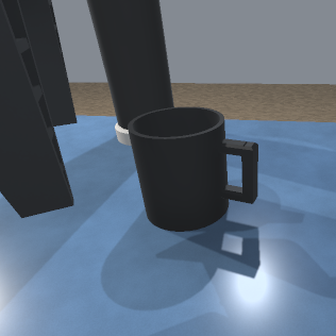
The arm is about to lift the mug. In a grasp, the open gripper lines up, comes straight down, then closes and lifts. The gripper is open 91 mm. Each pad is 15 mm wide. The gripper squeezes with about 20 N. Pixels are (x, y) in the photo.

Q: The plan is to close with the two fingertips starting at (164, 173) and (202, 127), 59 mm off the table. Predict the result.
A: It's held firmly, and lifts cleanly.
